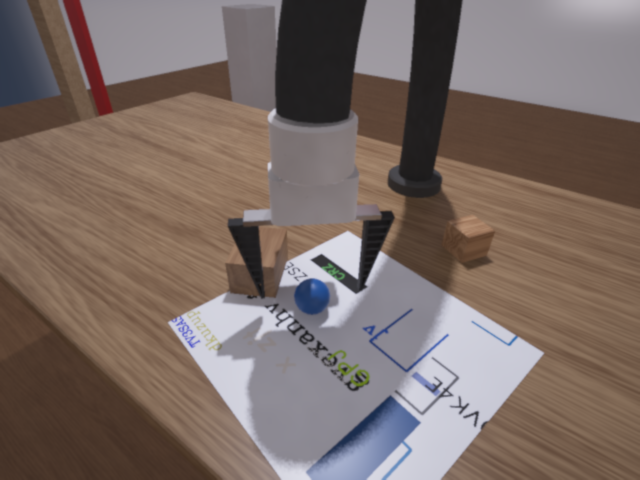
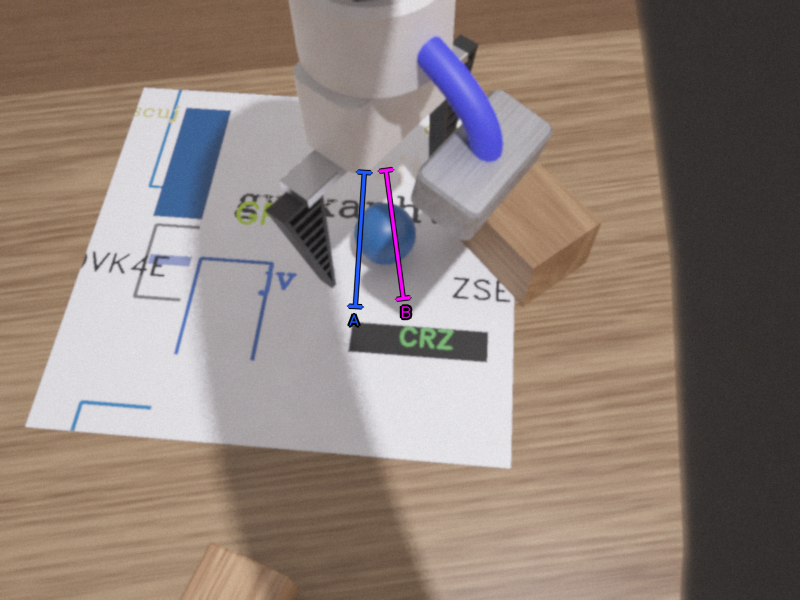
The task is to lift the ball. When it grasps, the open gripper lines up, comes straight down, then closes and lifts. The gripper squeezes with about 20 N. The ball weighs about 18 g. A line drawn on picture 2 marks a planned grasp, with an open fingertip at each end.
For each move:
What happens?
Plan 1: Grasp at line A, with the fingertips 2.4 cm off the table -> A finger catches its edge, and pushes it aside.
